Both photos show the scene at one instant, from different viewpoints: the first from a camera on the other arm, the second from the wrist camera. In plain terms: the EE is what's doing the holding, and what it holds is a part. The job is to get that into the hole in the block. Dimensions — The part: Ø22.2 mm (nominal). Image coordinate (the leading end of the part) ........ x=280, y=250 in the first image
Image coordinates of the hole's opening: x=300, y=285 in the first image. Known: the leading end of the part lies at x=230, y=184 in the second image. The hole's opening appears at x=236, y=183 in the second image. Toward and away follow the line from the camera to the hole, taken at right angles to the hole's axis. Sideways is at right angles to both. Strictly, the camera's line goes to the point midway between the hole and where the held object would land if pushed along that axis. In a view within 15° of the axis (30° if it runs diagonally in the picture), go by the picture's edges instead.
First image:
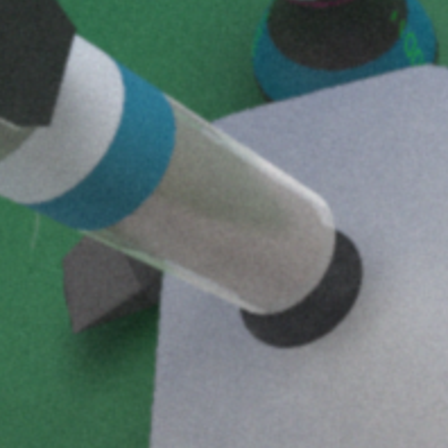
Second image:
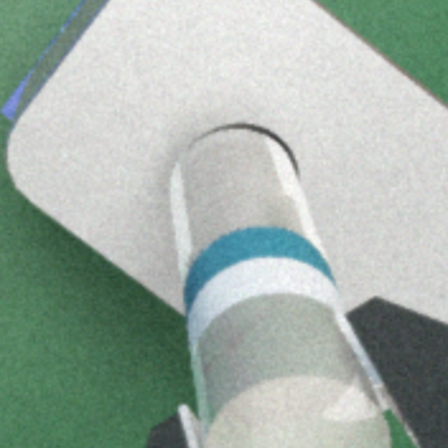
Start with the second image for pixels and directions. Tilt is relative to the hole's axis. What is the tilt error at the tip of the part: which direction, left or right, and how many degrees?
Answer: Right, 4°
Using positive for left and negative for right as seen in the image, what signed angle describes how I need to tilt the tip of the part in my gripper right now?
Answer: 4°
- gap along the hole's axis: 7.9 mm
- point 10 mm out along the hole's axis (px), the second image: x=242, y=196
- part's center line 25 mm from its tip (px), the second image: x=245, y=244
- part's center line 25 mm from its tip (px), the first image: x=185, y=197
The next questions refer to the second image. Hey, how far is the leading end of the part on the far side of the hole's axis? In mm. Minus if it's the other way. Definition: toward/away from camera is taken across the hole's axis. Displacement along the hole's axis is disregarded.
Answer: -2.5
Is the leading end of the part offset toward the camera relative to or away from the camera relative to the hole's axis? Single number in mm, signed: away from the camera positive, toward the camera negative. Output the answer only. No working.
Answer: -2.5
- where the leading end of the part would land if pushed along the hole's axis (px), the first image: x=301, y=271
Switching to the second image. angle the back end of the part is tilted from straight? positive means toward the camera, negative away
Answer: -9°
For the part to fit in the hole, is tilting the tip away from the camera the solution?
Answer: Yes
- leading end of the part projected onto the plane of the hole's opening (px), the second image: x=226, y=173
